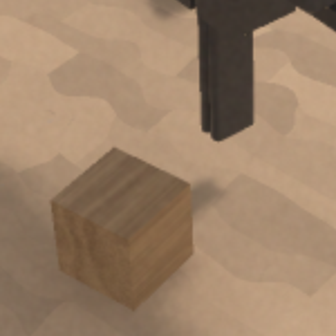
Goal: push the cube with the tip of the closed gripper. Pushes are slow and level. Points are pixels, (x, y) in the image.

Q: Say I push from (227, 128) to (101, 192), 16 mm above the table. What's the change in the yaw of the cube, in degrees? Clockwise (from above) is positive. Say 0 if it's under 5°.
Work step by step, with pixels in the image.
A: In the image, it goes mostly left.
The center of mass is at (124, 227). Projected to the push's height, it's at (122, 215).
The push's line passes above the center of mass.
Pushing left, above the center of mass, turns it counterclockwise.
Answer: -41
